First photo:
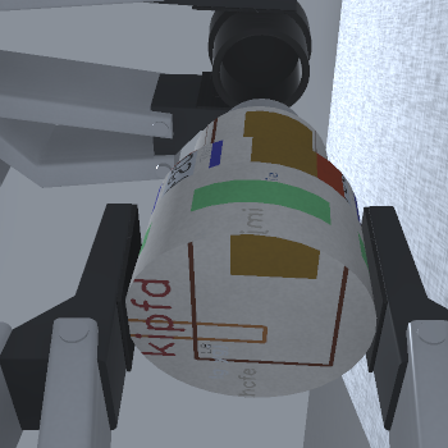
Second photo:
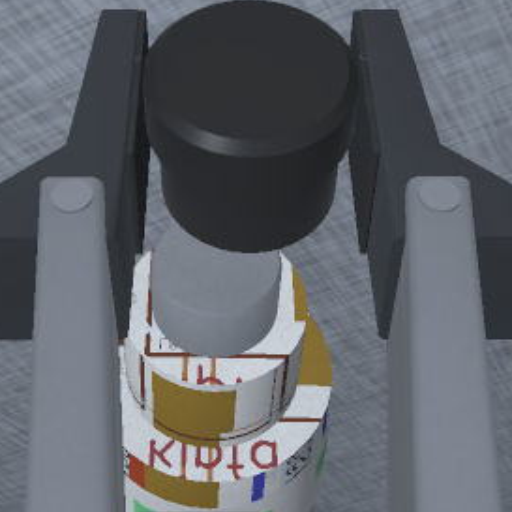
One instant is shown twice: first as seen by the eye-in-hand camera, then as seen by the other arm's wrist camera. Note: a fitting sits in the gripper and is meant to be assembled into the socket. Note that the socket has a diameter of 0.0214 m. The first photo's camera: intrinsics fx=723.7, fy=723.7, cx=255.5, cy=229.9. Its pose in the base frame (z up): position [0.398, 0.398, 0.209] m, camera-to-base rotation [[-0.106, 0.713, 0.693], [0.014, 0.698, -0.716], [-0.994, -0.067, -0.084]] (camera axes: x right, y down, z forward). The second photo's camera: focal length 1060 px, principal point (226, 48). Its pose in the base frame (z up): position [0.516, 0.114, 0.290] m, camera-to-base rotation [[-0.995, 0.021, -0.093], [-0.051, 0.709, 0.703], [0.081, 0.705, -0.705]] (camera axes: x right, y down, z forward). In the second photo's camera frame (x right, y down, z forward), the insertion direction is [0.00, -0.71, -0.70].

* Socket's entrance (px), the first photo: (260, 74)
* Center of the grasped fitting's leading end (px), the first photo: (262, 134)
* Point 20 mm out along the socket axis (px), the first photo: (262, 115)
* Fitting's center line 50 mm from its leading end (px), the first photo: (252, 286)
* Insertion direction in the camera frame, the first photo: [-0.01, -0.66, 0.75]
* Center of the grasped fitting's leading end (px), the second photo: (216, 259)
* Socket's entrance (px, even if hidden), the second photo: (248, 180)
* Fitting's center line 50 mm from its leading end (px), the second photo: (210, 421)
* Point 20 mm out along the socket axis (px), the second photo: (246, 258)
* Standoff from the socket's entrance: 21 mm
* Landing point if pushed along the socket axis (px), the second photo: (215, 179)
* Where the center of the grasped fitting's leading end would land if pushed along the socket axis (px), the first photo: (260, 90)
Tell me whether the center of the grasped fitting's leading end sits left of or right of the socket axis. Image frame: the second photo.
Left
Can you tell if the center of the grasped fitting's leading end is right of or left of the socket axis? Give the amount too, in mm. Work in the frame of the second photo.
Left, 5 mm
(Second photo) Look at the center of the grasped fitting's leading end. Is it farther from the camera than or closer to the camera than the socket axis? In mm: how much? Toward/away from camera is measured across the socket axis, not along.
0 mm
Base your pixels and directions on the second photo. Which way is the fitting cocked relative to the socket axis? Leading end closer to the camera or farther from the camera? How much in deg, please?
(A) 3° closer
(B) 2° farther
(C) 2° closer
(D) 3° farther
D
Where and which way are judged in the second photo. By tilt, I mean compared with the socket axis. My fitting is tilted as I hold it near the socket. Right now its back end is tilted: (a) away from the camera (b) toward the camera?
b
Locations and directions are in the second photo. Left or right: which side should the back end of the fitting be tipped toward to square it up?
Right
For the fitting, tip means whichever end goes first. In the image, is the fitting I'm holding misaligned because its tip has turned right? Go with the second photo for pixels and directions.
Yes
